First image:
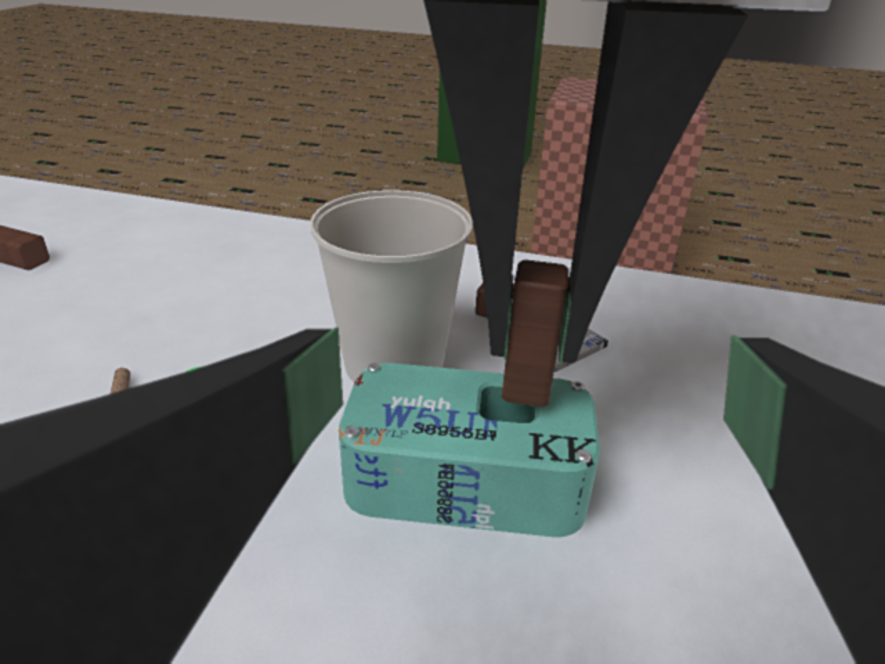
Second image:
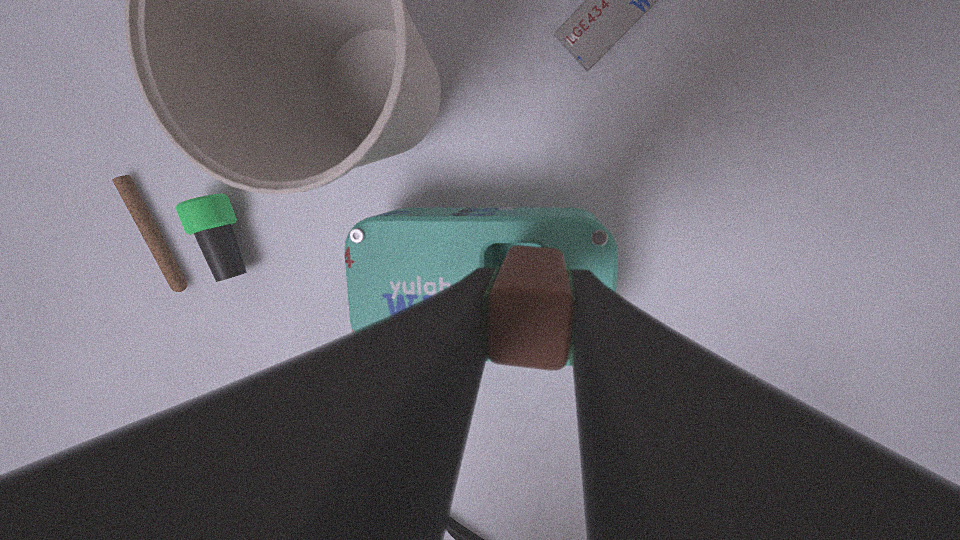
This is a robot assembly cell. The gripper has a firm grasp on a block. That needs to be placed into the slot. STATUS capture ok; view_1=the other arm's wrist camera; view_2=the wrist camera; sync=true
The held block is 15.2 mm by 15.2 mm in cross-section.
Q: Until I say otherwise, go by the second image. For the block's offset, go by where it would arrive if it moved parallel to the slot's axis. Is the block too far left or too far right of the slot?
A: right

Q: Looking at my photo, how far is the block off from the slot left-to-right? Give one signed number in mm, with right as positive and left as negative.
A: +5.6 mm

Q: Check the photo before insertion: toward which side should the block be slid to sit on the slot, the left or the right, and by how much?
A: The left, 5.6 mm

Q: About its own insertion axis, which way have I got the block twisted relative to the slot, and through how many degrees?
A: Clockwise, through 4 degrees.

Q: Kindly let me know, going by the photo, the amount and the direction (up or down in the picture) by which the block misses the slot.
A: Up, 1.5 mm

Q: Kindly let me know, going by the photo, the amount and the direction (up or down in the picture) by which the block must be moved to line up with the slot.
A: Down, 1.5 mm

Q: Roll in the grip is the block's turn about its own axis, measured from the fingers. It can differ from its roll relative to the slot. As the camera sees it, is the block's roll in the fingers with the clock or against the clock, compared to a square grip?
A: with the clock

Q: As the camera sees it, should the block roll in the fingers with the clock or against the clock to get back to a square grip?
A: against the clock

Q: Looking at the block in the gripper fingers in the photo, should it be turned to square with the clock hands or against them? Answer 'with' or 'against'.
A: against
